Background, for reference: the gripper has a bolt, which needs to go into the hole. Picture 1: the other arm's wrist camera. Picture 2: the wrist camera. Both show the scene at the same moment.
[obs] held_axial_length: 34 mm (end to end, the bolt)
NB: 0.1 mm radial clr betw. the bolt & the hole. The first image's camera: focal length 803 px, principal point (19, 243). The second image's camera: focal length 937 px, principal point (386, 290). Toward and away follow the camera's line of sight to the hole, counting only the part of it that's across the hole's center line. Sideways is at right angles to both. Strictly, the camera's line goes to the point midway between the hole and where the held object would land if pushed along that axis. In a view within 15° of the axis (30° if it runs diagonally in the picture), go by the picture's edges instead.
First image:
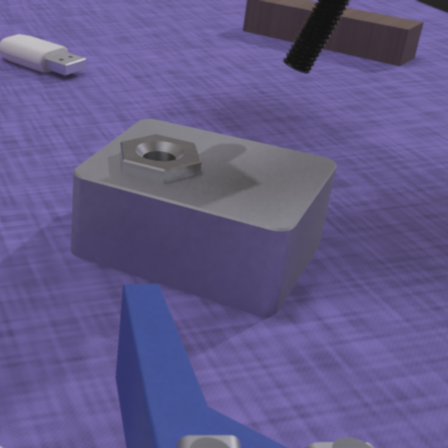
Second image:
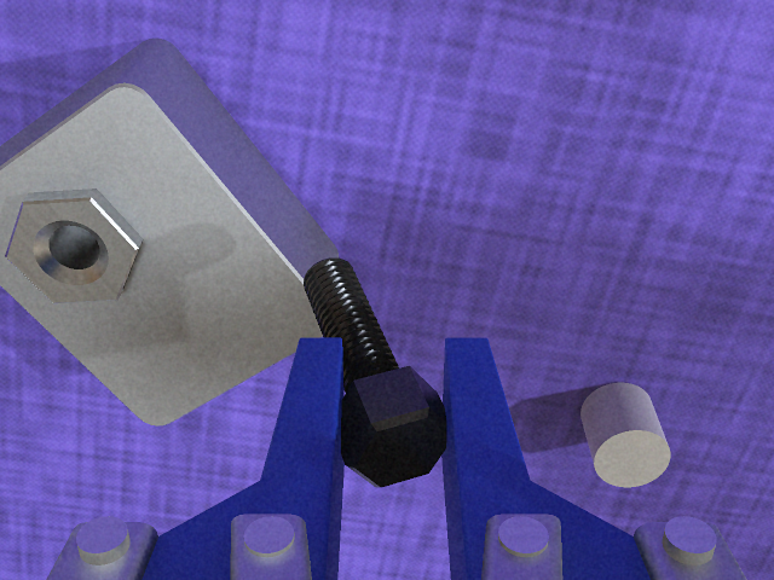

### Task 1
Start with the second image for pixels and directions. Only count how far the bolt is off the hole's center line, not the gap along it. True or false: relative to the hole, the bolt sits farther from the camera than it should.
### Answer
False
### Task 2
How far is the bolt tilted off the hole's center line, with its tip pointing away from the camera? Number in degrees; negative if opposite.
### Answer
-2
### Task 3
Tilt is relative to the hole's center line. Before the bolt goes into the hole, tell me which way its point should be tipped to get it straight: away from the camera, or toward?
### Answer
Away
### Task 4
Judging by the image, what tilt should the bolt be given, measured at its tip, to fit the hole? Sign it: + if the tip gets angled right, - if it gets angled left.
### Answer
20°
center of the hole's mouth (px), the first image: (159, 150)
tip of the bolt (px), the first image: (295, 67)
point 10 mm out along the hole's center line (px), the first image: (163, 113)
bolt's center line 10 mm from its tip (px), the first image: (315, 32)
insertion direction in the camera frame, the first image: [0.00, 0.86, 0.51]
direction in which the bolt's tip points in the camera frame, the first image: [-0.34, 0.79, 0.50]
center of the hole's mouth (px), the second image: (70, 253)
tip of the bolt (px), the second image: (328, 277)
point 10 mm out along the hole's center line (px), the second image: (52, 285)
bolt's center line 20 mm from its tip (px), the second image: (368, 371)
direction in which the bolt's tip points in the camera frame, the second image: [-0.31, -0.63, 0.71]
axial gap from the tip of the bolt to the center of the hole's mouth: 14.5 mm
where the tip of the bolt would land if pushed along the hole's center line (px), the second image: (333, 231)
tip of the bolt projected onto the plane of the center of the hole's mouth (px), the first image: (286, 118)
